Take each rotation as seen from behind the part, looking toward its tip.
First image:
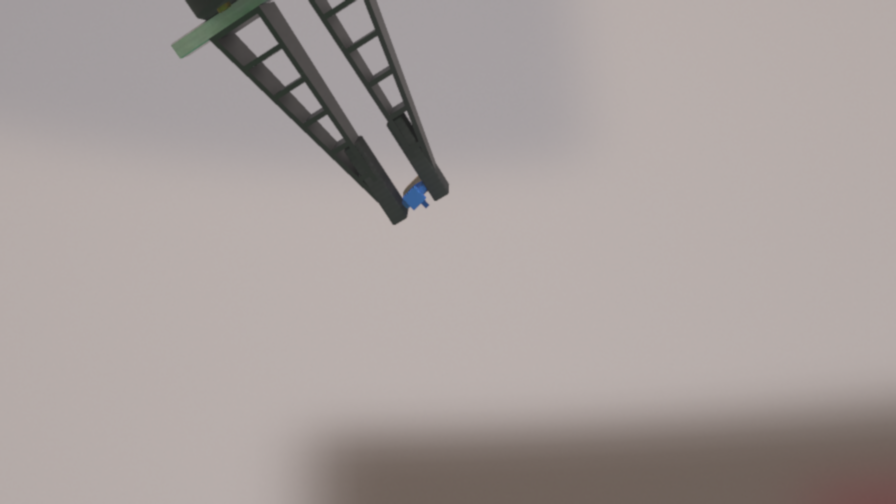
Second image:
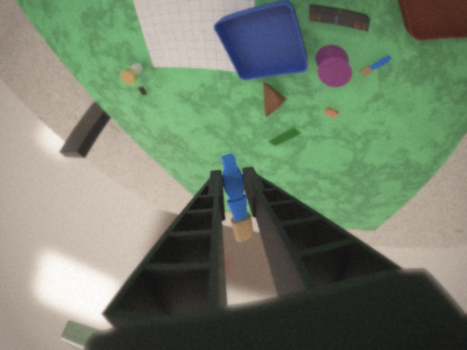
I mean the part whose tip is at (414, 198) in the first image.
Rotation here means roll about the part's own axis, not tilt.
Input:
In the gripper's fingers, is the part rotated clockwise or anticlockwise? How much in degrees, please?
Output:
13° clockwise
